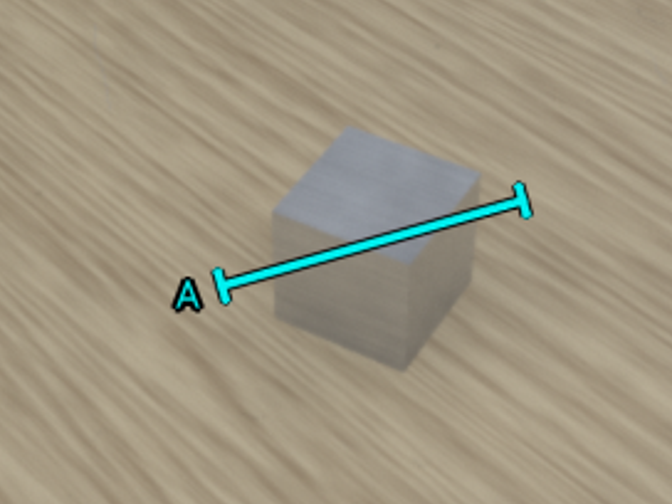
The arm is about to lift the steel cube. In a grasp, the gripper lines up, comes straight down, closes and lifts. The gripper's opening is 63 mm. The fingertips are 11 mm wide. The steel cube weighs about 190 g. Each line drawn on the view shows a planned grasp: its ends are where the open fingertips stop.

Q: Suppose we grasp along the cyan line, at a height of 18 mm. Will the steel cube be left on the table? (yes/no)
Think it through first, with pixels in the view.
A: Open fingertips: (221, 286) and (522, 200)
Way in: clear.
The fingers overlap it by 11 mm from their tips.
Width at the pads: 40 mm
Once gripped, the pads press on it about 10° from head-on.
Weight: about 190 g
Center of mass: (375, 247), 2 mm horizontally from the middle of where it's gripped
The pads can hold that.
Answer: no
